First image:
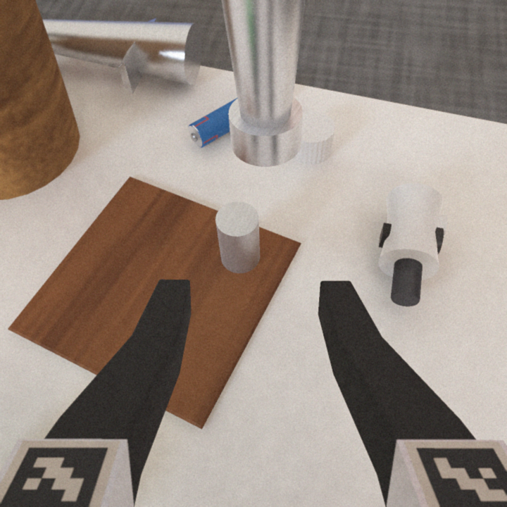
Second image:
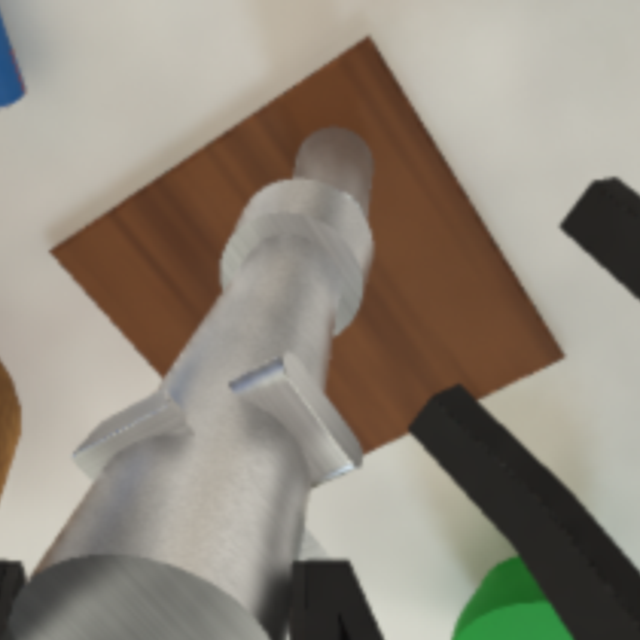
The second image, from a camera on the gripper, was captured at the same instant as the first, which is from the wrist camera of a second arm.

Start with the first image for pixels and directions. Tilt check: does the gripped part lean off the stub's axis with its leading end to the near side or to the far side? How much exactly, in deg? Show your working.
If it were straight, the gripped part would be seen about 44° from end-on
It's seen about 50° from end-on
Its back end leans 50 - 44 = 6° to the far side, so its leading end points to the near side
Answer: near side, 6 degrees
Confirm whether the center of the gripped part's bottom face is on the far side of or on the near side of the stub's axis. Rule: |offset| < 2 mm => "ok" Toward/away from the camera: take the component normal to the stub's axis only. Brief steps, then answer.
The first image: leading end at (266, 143), stub at (237, 218)
The second image: leading end at (305, 245), stub at (324, 226)
Let g be the gap along the axis, d the offset away from the first image's camera, and s the offset to the right in the first image
s ≈ 9.7 mm
In the first image it looks 20.3 mm out along the axis: 0.6 g + 0.8 d - 0.04 s = 20.3
In the second image it looks -2.3 mm across the axis (right is positive): -0.95 d + 0.31 s = -2.3
Solving: g = 27.0 mm, d = 5.6 mm
Answer: far side
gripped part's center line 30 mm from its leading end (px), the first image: (264, 45)
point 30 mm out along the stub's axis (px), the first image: (231, 152)
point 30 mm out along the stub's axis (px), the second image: (308, 325)
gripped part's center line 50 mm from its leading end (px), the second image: (225, 450)
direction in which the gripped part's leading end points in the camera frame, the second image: [0.16, -0.68, 0.72]
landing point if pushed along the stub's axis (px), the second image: (320, 160)
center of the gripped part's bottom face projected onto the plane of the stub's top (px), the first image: (266, 203)
